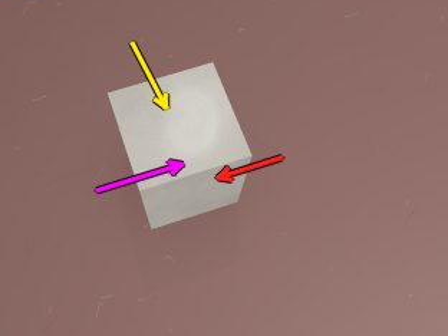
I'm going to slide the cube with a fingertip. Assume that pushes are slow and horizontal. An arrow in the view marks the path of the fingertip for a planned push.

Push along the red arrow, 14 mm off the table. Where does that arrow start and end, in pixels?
From (281, 157) to (218, 177)

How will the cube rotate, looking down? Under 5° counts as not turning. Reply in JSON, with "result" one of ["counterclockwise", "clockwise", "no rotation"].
{"result": "clockwise"}
